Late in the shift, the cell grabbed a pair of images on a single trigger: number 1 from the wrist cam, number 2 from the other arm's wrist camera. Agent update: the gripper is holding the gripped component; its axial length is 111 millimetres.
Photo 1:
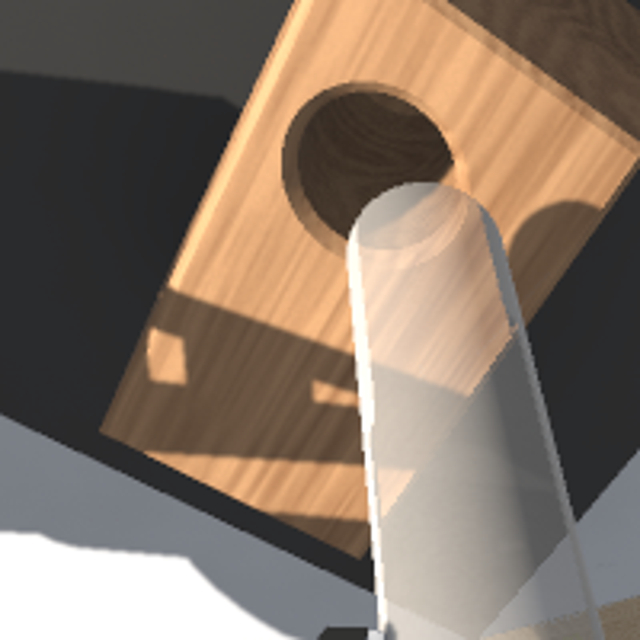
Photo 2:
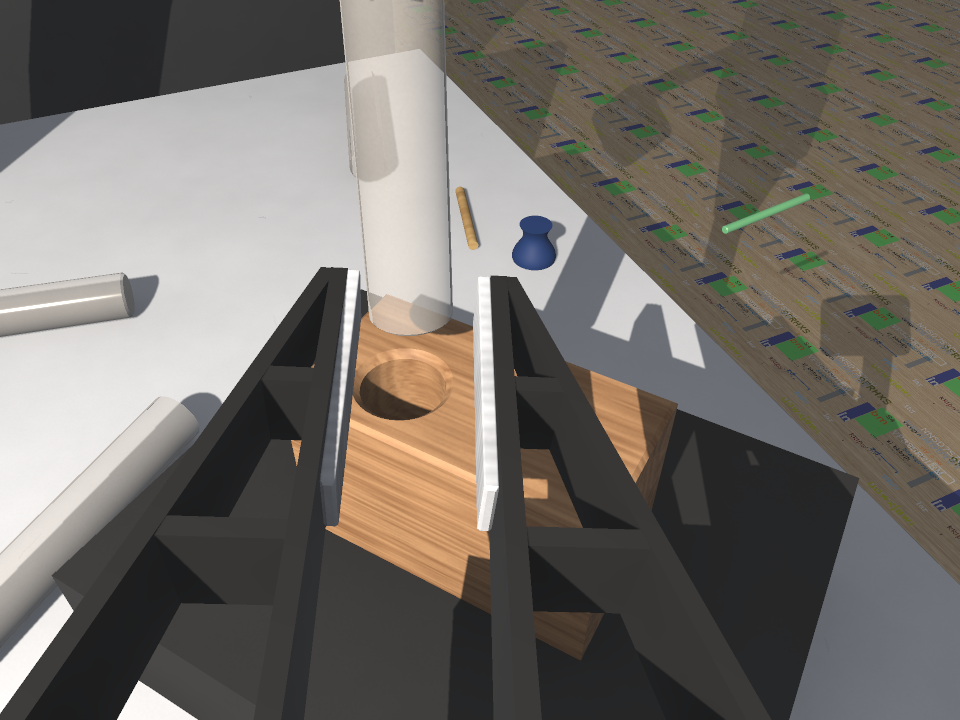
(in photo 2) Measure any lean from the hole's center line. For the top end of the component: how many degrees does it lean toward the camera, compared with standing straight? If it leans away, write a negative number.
-9.4°
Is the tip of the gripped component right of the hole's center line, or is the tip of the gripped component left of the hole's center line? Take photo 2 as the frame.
right
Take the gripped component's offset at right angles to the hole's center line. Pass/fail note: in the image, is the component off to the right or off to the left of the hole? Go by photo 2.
Off to the right
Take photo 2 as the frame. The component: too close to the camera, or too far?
Too far
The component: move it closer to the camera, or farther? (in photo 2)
Closer
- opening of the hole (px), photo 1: (376, 180)
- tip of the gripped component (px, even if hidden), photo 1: (426, 257)
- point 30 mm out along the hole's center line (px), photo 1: (350, 288)
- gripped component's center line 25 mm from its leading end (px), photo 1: (443, 356)
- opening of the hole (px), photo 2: (402, 382)
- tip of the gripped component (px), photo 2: (411, 316)
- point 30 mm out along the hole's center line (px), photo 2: (395, 291)
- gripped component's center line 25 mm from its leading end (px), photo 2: (405, 224)
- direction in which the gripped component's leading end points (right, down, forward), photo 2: [0.01, 0.83, 0.55]
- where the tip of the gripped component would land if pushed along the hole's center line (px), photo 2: (414, 360)
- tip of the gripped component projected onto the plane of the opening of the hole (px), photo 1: (435, 204)
